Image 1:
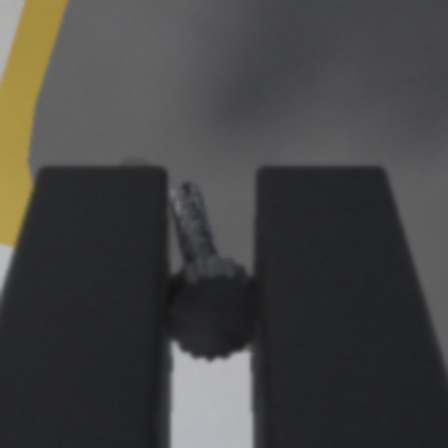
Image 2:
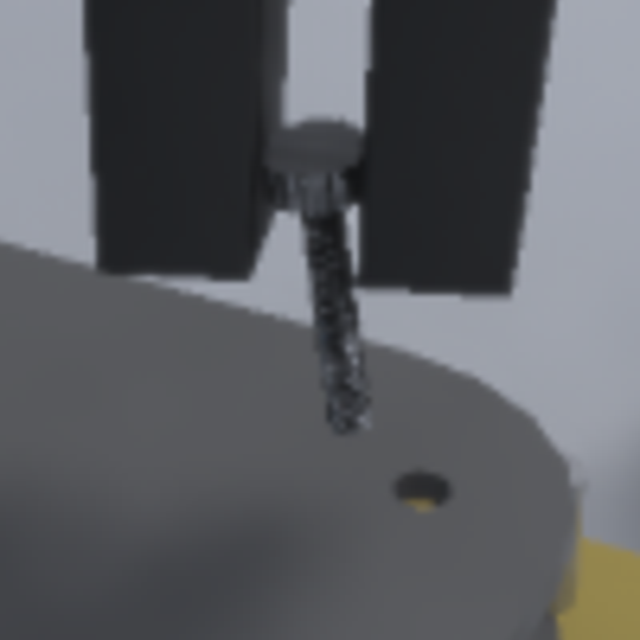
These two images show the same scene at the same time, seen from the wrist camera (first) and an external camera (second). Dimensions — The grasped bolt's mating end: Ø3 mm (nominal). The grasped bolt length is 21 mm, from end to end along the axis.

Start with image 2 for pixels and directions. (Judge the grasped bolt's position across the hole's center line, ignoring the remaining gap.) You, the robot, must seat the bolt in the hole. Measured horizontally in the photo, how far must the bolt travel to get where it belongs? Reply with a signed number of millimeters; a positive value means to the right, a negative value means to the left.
+4.9 mm
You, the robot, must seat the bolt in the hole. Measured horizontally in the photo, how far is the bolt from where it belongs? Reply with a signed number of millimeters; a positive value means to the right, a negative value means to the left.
-4.9 mm
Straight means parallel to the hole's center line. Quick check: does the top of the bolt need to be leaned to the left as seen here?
No.
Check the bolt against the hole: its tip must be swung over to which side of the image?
Left
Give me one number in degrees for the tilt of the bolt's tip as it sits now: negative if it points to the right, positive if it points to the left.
-8°
